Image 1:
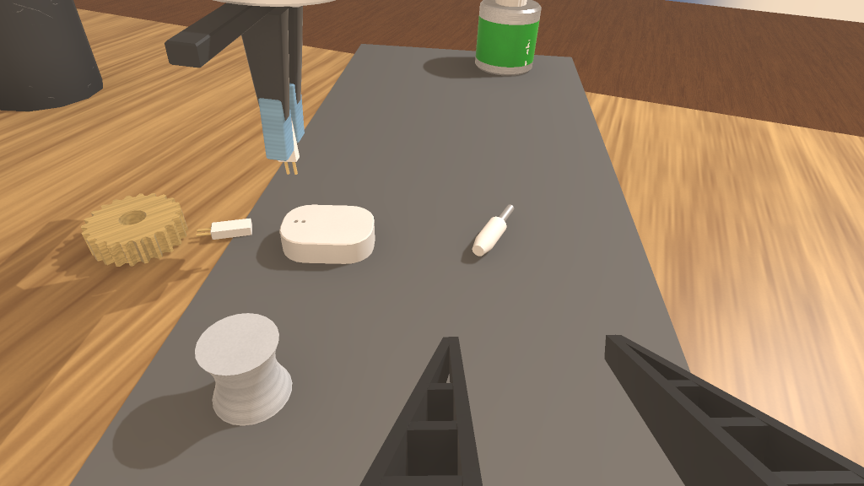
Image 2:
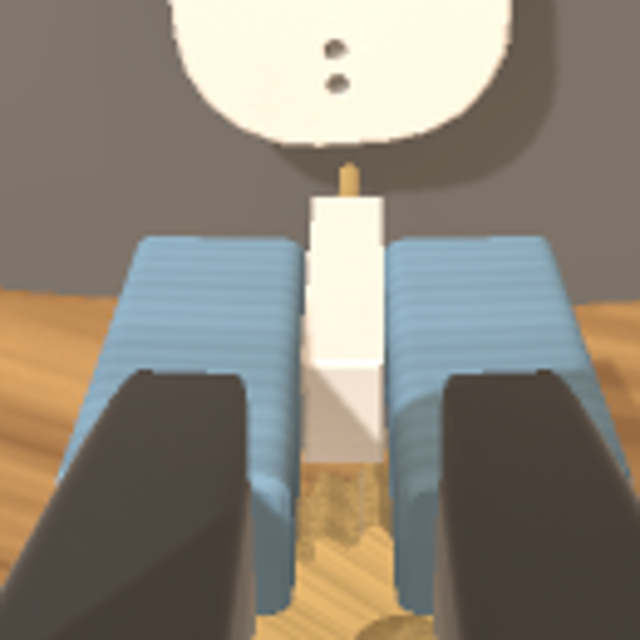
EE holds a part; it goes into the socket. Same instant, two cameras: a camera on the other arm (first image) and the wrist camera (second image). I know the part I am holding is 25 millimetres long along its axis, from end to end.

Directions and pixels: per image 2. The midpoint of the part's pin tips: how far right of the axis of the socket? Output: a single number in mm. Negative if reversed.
1
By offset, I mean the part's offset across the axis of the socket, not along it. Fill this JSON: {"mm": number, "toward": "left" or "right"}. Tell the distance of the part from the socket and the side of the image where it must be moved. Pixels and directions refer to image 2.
{"mm": 1, "toward": "left"}
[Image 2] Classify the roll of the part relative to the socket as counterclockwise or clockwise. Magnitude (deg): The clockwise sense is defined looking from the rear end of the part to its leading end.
clockwise, 5°
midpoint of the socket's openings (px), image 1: [299, 221]
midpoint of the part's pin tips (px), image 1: [292, 173]
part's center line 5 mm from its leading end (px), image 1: [290, 163]
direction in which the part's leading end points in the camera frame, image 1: [0.02, 0.79, 0.61]
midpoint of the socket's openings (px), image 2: [336, 68]
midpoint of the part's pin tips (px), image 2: [349, 193]
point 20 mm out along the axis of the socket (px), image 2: [333, 162]
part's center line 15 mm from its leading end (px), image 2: [345, 312]
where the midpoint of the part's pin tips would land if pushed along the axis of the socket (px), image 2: [350, 61]
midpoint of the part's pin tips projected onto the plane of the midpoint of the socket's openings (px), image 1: [300, 222]
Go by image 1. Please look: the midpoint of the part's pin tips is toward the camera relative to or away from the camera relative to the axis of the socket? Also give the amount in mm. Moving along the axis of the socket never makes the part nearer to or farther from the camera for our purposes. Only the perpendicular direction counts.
toward, 1 mm
